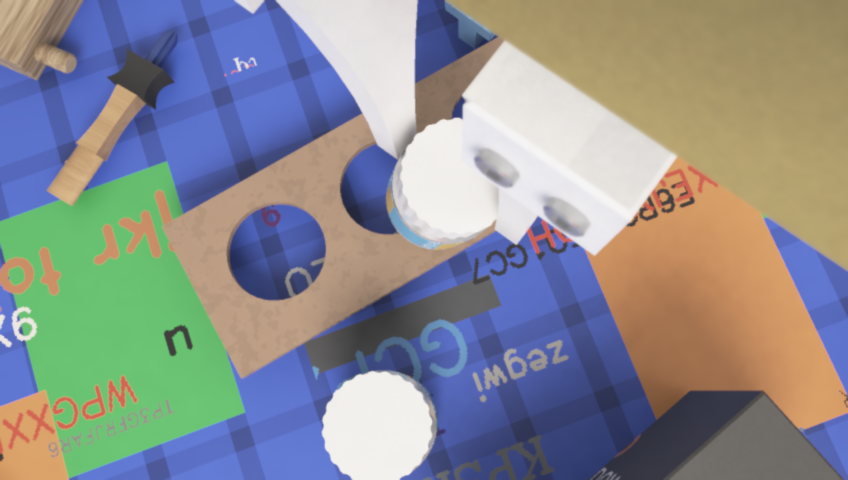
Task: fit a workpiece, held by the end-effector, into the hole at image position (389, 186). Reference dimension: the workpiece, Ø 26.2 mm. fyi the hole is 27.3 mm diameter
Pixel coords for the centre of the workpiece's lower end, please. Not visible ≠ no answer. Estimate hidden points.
(435, 200)
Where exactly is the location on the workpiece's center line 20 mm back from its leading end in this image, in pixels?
(446, 189)
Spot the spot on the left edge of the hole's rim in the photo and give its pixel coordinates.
(339, 186)
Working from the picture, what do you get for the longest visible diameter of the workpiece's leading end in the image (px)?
84
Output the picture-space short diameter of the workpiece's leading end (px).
82
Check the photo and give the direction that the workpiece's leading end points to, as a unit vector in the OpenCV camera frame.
[-0.11, 0.09, 0.99]
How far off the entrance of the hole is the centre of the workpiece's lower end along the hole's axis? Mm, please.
8 mm
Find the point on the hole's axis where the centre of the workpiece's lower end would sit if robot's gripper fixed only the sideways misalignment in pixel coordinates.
(386, 177)
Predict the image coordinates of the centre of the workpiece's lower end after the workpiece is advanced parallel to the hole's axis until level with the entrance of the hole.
(435, 208)
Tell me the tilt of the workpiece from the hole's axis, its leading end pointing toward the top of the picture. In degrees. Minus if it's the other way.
6
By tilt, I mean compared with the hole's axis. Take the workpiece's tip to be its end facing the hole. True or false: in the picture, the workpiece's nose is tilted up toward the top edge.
True
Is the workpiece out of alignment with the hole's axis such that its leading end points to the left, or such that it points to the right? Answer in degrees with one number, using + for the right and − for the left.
-9
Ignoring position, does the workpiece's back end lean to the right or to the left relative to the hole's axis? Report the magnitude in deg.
9° right
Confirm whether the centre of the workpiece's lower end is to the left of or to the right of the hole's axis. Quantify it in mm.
13 mm right
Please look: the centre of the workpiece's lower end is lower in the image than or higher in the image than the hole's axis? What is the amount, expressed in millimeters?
6 mm lower
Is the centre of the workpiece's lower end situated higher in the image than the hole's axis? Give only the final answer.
No
